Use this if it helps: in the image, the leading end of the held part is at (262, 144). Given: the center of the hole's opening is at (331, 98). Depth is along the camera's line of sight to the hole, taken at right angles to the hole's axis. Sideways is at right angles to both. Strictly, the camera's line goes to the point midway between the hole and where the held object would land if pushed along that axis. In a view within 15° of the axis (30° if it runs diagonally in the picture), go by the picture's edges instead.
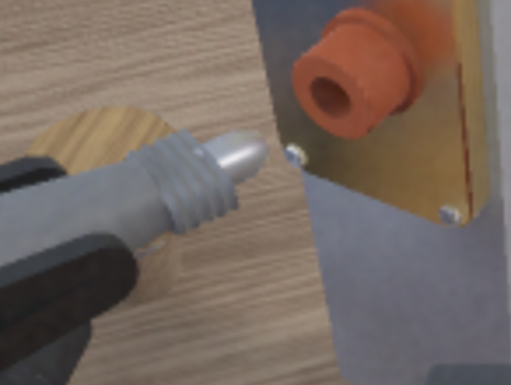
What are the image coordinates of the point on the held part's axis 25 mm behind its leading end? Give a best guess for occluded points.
(146, 196)
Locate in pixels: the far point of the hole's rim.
(319, 108)
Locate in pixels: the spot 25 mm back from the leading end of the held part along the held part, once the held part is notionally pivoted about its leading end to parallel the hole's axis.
(177, 218)
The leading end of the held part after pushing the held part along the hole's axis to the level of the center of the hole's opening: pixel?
(298, 114)
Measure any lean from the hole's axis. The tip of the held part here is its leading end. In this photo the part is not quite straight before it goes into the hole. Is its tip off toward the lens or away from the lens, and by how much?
Toward the lens, 15°
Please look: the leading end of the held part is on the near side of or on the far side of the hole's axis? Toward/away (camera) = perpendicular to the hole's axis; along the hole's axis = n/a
far side
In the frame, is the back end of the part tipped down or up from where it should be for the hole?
up
